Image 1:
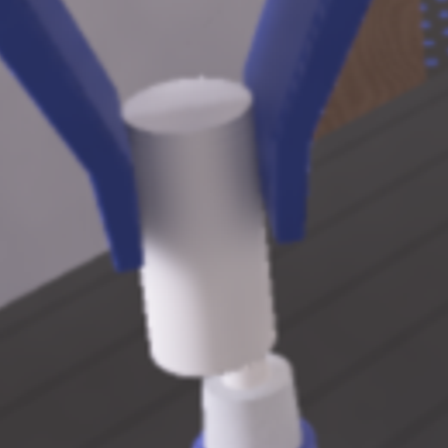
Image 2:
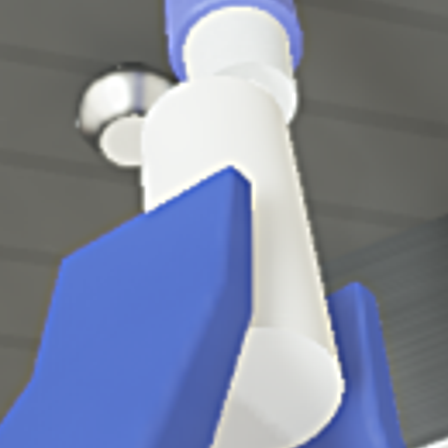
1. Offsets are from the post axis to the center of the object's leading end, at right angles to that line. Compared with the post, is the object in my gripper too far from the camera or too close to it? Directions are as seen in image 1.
It's too close to the camera.

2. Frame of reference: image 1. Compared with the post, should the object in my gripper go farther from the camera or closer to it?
It should go farther from the camera.

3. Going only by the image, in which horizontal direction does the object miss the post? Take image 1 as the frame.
Leftward

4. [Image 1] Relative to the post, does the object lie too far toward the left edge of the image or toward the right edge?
It lies too far toward the left edge.

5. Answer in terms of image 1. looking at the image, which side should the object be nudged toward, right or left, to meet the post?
right
